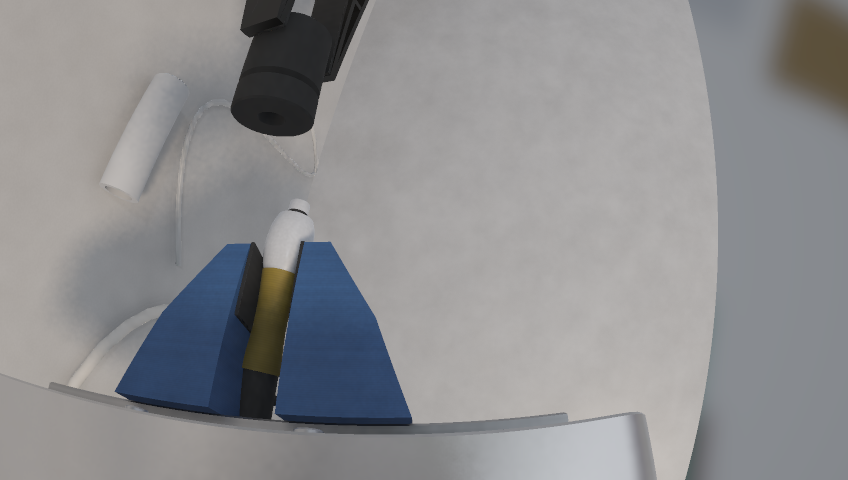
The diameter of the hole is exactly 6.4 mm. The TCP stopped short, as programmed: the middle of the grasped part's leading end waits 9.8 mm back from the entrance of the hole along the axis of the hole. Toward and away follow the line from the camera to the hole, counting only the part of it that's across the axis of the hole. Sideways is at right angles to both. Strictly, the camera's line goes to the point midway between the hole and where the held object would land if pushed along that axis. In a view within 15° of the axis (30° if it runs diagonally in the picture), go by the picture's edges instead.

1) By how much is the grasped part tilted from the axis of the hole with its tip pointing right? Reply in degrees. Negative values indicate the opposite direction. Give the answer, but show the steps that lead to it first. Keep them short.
Tip at (300, 203)
50 mm back along its center line: (258, 385)
If it were straight, that would be at (280, 385)
The difference has a component of 23.2 px left
At about 3.86 px/mm, that's 23.2 / 3.86 = 6.0 mm
Its back end leans asin(6.0 / 50) = 7° that way, so its tip points right
Answer: 7
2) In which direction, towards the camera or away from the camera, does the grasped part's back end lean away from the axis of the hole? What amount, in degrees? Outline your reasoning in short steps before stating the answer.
If it were straight, the grasped part would be seen about 75° from end-on
It's seen about 65° from end-on
Its back end leans 75 - 65 = 10° towards the camera, so its tip points away from the camera
Answer: 10 deg towards
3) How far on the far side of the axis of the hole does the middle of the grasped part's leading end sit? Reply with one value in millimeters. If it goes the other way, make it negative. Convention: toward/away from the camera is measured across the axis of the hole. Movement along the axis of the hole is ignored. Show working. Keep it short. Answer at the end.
Tip at (300, 203), hole at (271, 118)
Gap along the axis ≈ 9.8 mm
Pushed straight in, it lands at (306, 170)
Its miss has a component of 44.0 px away from the camera
Scale that way ≈ 1.51 px/mm
Offset = 44.0 / 1.51 = 29.1 mm
Answer: 29.1
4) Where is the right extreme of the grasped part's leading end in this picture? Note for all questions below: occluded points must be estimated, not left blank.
(310, 206)
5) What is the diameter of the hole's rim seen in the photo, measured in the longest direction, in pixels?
29
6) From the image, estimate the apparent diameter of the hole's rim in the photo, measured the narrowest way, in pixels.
13
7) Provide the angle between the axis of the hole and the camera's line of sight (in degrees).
65
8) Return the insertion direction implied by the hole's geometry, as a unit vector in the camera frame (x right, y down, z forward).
[0.08, -0.98, 0.20]
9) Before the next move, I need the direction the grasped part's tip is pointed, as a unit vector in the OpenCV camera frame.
[0.12, -0.91, 0.41]
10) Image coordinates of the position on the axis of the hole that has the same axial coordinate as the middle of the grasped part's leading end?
(261, 160)
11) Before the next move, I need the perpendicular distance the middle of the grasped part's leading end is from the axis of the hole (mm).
31.3
